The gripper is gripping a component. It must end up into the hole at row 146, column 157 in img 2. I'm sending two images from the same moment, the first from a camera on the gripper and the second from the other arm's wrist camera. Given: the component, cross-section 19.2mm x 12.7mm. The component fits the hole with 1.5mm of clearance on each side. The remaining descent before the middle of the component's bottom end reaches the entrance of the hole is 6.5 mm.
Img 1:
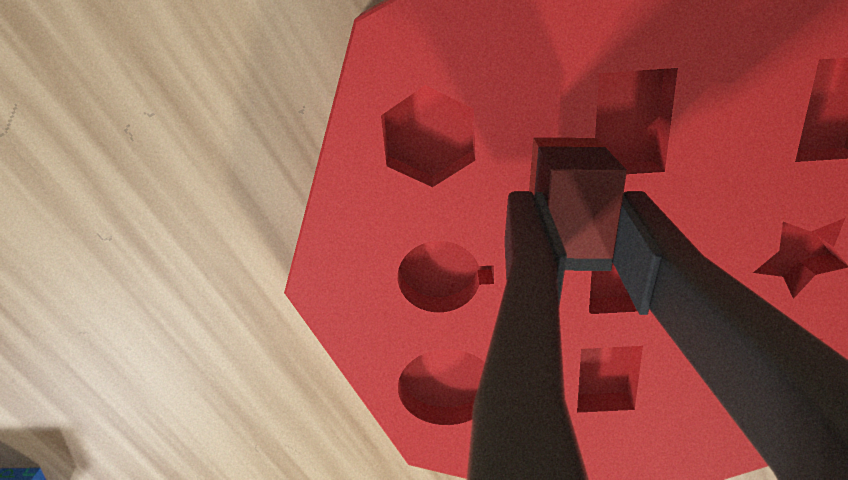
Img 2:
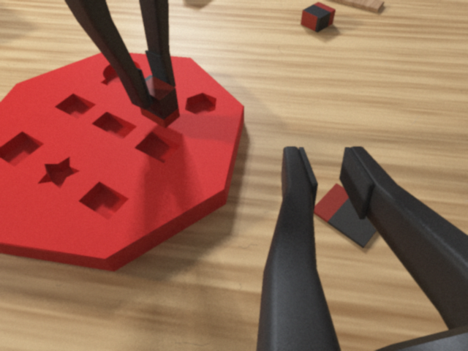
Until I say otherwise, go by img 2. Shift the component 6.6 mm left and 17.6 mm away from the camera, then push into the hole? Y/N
No. That move goes the wrong way. Swing the component's tail end 2° left, pivoting on its leading end. Twist it 4° counterclockwise, as seen from its tail end. Shift the component 6.6 mm left and 17.6 mm toward the camera. Then guide it straight in.
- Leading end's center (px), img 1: (559, 182)
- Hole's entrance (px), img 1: (633, 124)
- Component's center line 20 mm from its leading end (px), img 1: (581, 219)
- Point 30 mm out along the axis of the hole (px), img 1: (691, 174)
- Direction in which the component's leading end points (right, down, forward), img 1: [0.02, -0.43, 0.90]
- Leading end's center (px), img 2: (160, 115)
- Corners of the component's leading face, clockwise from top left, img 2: (141, 114), (156, 103), (180, 116), (165, 128)
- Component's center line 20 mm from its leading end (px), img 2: (155, 88)
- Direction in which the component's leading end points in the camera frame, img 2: [-0.02, 0.60, 0.80]
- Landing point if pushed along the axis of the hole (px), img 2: (163, 123)
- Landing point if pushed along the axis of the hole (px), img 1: (554, 171)
